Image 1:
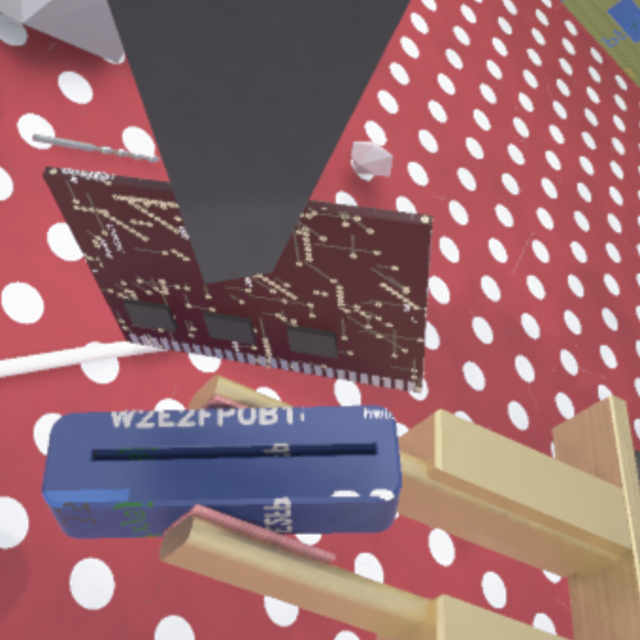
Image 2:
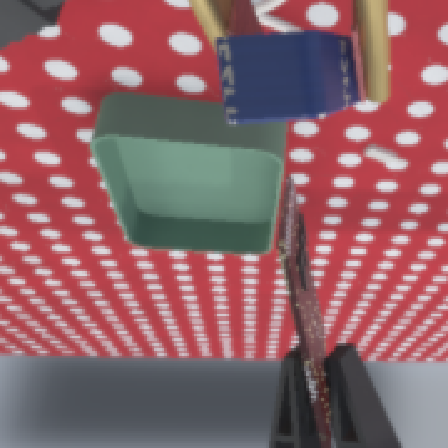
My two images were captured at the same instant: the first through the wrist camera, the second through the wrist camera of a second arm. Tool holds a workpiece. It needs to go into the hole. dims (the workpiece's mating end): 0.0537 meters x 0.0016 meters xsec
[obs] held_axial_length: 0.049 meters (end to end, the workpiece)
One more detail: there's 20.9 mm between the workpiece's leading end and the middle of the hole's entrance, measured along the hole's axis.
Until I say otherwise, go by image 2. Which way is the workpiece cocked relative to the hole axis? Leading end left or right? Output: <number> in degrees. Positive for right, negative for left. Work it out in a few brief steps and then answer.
Leading end at [285, 202]
30 mm back along its center line: [310, 317]
If it were straight, that would be at [299, 322]
The difference has a component of 11.6 px right
At about 4.16 px/mm, that's 11.6 / 4.16 = 2.8 mm
Its tail end leans asin(2.8 / 30) = 5° that way, so its leading end points left
=> -5
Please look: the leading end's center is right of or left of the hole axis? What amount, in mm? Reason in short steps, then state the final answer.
Leading end at [285, 202], hole at [312, 108]
Gap along the axis ≈ 20.9 mm
Pushed straight in, it lands at [275, 113]
Its miss has a component of 37.3 px left
Scale that way ≈ 4.37 px/mm
Offset = 37.3 / 4.37 = 8.5 mm
=> left, 8.5 mm
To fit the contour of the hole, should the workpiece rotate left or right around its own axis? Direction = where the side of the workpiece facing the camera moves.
left
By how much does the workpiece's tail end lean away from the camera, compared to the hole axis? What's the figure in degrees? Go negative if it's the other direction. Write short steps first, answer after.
Leading end at [285, 202]
30 mm back along its center line: [310, 317]
If it were straight, that would be at [299, 322]
The difference has a component of 2.9 px away from the camera
At about 1.71 px/mm, that's 2.9 / 1.71 = 1.7 mm
Its tail end leans asin(1.7 / 30) = 3° that way, so its leading end points towards the camera
=> +3
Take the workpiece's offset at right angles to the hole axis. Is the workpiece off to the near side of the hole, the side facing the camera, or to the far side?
near
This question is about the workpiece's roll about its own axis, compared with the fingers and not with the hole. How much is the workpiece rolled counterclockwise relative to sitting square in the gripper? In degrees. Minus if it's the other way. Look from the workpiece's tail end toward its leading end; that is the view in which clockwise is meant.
-26
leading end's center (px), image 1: [269, 363]
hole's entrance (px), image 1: [233, 451]
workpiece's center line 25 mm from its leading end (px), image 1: [251, 289]
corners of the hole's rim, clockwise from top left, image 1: [92, 449], [375, 442], [376, 453], [90, 460]
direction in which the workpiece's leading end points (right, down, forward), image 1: [0.12, 0.53, 0.84]
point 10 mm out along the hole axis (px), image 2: [316, 149]
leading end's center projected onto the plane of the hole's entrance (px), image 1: [273, 419]
